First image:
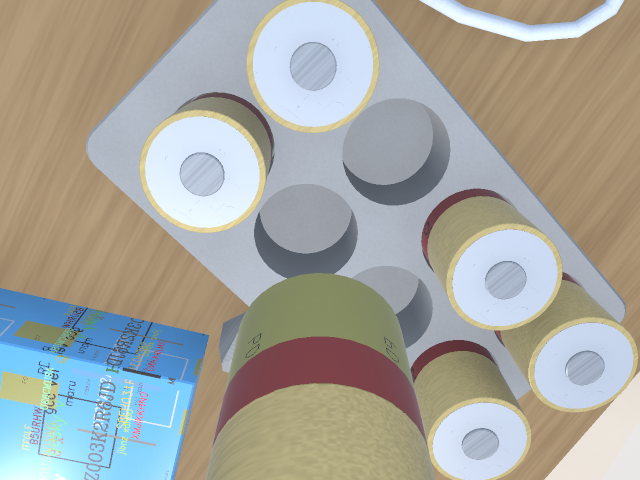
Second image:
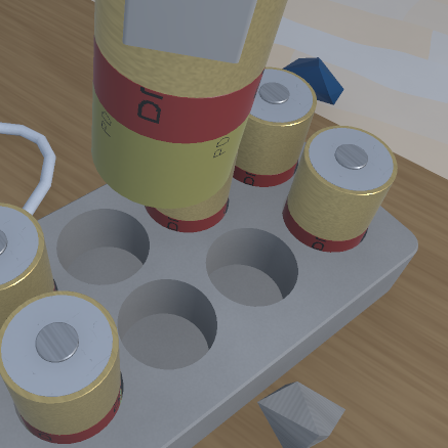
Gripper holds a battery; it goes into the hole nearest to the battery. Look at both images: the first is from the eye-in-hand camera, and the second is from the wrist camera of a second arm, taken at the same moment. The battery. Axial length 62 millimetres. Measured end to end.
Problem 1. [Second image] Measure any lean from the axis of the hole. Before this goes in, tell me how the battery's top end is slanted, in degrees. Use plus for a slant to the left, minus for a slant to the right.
-4.5°
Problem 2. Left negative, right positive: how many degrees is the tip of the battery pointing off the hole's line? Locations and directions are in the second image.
-4.5°
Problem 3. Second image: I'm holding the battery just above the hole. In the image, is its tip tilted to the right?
No
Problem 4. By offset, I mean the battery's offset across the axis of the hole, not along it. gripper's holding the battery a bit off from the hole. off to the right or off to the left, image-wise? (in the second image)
to the left
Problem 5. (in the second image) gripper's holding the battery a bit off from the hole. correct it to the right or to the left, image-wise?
to the right
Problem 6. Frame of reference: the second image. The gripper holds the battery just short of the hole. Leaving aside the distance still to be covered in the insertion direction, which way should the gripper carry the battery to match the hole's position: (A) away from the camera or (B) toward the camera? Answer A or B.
B
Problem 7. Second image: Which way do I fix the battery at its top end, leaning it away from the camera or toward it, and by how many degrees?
Away from the camera, 1.7°
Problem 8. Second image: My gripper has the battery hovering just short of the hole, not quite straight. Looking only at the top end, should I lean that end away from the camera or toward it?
Away from the camera.
